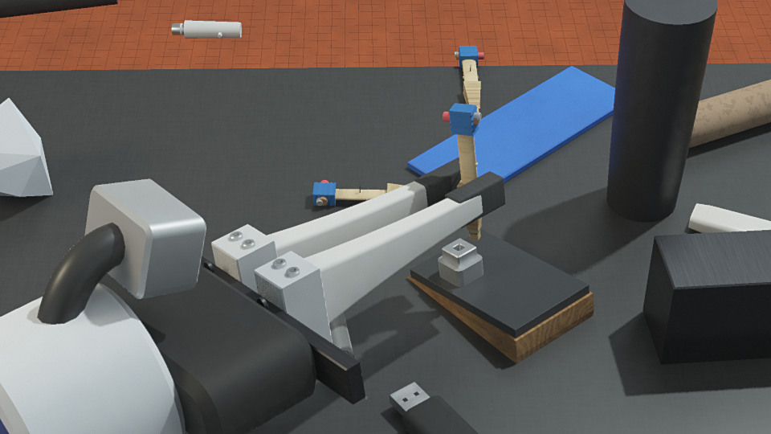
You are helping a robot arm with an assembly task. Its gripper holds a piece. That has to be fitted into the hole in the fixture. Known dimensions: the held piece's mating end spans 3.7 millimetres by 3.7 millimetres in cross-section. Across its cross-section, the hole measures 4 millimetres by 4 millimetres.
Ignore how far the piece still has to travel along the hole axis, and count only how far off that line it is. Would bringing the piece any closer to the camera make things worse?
Yes

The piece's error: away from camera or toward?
Toward the camera.

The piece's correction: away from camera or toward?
Away from the camera.

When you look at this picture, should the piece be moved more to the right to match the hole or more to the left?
left
